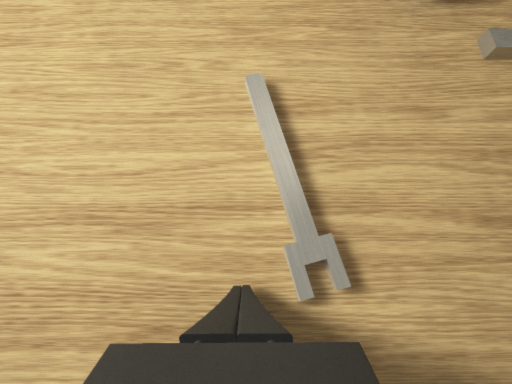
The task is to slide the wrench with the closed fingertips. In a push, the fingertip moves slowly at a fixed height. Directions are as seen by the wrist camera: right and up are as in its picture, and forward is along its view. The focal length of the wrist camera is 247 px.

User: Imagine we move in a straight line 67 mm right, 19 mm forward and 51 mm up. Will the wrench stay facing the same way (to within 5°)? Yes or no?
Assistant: No

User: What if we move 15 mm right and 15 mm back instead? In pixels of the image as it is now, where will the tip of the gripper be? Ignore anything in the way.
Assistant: [264, 298]

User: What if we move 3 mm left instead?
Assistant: [237, 288]
